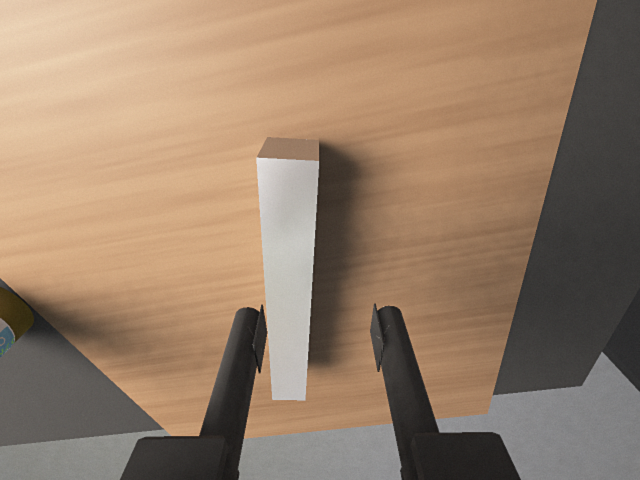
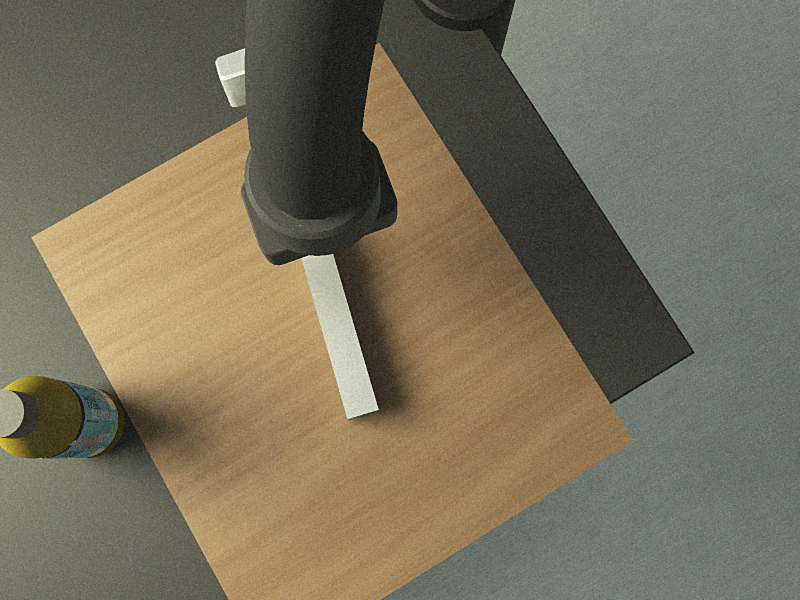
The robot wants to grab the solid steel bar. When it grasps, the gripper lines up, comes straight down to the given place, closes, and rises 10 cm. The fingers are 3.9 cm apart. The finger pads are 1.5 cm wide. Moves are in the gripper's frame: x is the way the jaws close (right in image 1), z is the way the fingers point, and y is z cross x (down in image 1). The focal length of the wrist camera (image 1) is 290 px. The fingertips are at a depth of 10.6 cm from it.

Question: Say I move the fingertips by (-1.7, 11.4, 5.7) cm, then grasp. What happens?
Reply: It swings in the fingers, since they grip too far from its center of mass.

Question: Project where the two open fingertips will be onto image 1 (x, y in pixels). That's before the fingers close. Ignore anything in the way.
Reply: (270, 362) and (322, 362)
